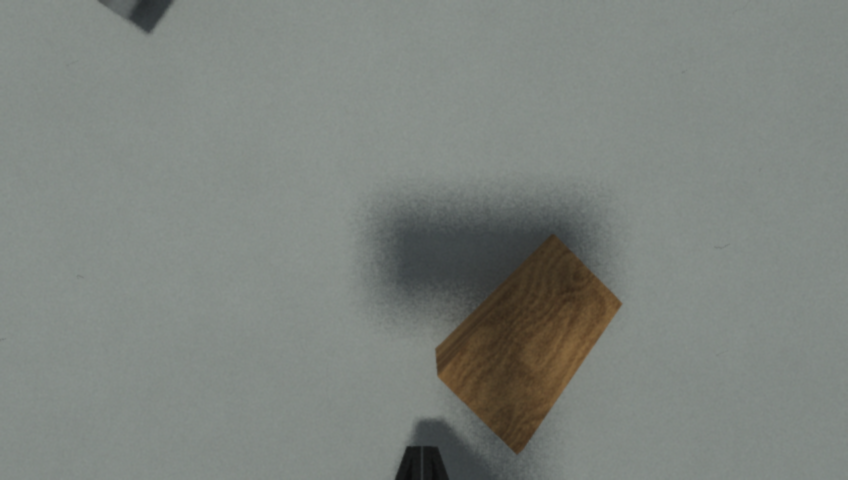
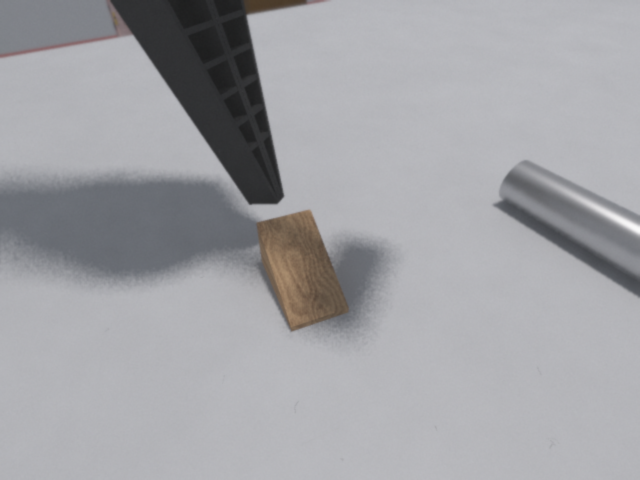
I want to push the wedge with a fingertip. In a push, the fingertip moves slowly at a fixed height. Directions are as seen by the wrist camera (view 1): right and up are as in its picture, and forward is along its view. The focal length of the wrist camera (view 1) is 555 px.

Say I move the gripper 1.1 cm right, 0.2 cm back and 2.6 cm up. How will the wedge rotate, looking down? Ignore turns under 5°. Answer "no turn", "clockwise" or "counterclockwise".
clockwise

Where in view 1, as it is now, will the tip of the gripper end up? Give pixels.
[470, 365]

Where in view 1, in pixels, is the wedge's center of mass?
[516, 348]

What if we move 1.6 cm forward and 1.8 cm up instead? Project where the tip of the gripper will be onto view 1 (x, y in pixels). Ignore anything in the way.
[422, 380]

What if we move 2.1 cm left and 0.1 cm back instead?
[331, 477]
